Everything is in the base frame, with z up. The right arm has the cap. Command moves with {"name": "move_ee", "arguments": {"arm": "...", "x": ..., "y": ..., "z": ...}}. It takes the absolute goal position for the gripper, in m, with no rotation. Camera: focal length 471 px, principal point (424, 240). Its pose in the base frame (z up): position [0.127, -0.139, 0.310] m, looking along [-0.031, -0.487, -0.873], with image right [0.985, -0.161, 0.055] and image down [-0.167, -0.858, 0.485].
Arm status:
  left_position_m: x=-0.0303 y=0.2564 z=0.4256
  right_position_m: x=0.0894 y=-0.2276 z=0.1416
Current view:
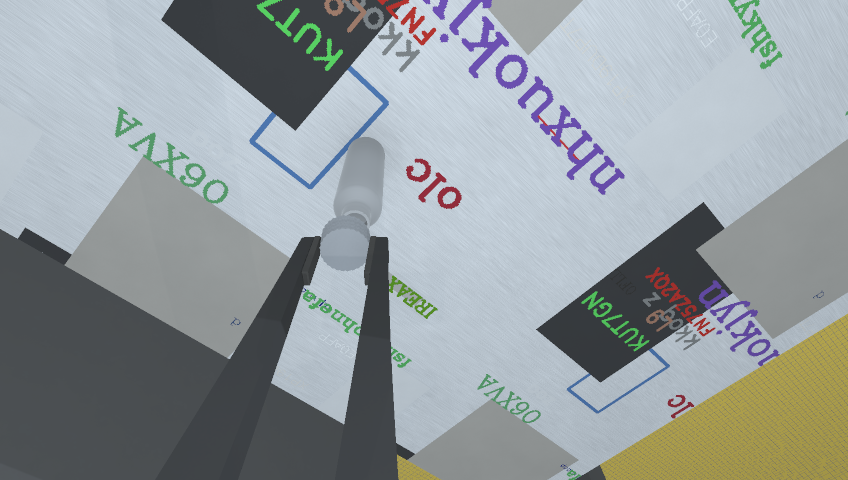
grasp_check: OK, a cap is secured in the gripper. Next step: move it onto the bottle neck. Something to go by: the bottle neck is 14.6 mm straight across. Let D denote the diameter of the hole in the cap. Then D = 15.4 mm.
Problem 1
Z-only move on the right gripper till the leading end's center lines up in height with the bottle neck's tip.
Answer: {"name": "move_ee", "arguments": {"arm": "right", "x": 0.0894, "y": -0.2276, "z": 0.1077}}
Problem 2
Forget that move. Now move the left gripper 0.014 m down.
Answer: {"name": "move_ee", "arguments": {"arm": "left", "x": -0.0303, "y": 0.2564, "z": 0.4116}}
